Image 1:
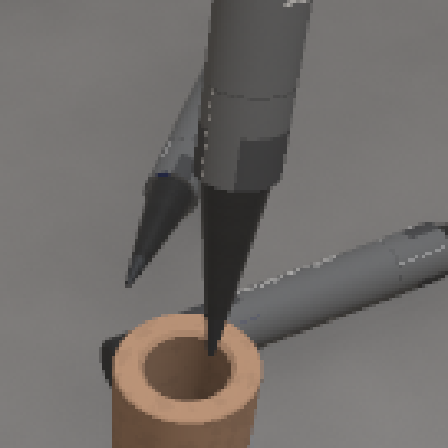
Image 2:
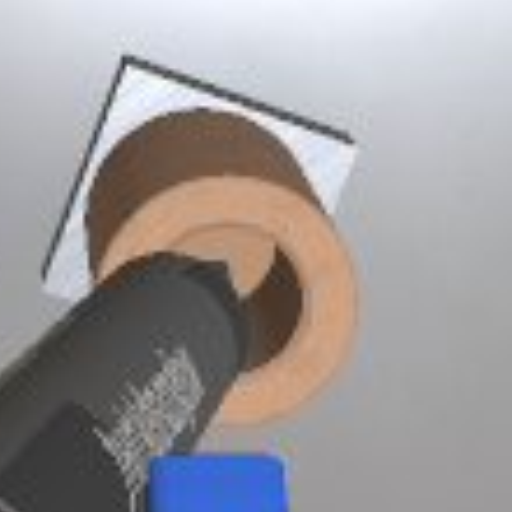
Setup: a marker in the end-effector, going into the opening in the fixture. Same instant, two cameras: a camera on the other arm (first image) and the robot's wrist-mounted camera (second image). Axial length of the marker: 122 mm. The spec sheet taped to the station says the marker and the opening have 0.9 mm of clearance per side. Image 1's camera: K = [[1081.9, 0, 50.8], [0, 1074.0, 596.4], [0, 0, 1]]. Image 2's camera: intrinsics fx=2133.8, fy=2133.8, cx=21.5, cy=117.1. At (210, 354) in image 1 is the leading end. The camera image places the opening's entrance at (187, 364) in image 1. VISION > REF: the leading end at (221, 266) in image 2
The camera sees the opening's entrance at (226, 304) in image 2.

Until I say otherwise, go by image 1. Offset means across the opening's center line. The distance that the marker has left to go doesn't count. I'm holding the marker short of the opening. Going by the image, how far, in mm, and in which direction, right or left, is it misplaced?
4 mm, right
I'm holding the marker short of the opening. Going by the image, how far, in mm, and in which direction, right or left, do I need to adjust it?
4 mm, left
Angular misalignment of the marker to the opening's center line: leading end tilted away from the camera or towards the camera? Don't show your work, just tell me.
Towards
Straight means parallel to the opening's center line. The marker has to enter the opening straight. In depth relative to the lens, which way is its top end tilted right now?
Away from the lens
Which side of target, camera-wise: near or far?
Far.
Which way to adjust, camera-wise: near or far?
Near.
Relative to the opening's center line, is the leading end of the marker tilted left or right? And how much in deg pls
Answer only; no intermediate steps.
1° left
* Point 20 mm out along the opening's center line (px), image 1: (195, 283)
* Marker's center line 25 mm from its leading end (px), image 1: (229, 227)
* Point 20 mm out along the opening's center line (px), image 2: (245, 365)
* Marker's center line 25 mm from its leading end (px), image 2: (184, 312)
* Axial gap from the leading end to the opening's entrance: 1 mm
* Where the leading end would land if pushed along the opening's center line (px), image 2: (220, 263)
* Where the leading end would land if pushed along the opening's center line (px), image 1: (210, 358)
